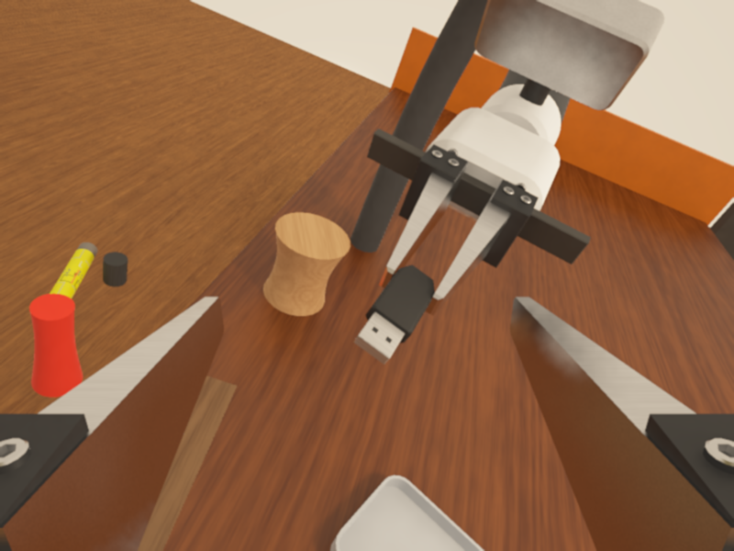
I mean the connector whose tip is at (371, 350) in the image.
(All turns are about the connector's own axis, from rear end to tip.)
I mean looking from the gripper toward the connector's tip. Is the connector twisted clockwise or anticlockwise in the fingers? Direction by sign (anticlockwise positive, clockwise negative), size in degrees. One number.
+9.1
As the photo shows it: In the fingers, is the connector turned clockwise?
Yes
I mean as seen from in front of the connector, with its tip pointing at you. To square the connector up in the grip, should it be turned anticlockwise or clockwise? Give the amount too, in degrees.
Anticlockwise, 9.1 deg
